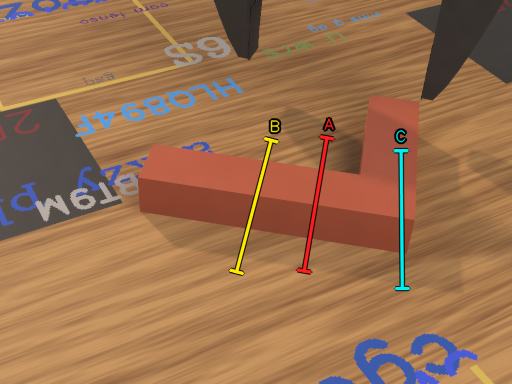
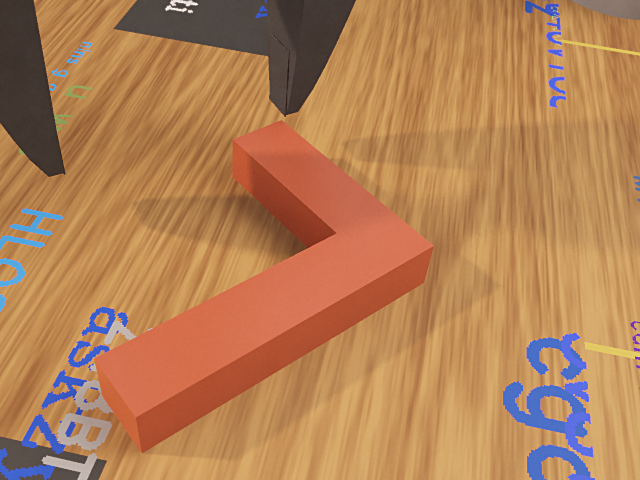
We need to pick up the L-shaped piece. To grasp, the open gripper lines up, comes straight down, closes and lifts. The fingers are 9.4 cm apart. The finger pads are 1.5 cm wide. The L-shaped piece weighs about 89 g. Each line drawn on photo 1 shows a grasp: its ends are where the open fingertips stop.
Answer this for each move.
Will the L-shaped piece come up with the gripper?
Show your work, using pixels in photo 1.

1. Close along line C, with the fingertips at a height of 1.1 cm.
Open fingertips: (402, 288) and (401, 150)
Way in: a finger hits the L-shaped piece at (418, 136).
Answer: No.
